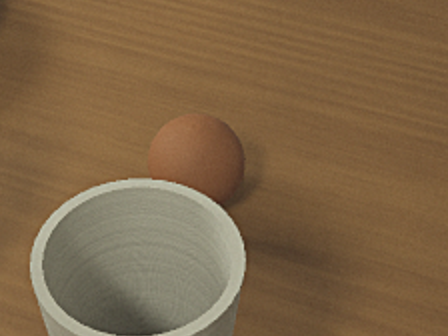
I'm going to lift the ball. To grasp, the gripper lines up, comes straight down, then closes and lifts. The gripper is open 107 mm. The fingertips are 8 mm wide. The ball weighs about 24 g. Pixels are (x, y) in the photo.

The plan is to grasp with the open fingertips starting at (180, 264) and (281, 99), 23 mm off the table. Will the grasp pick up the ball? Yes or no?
No
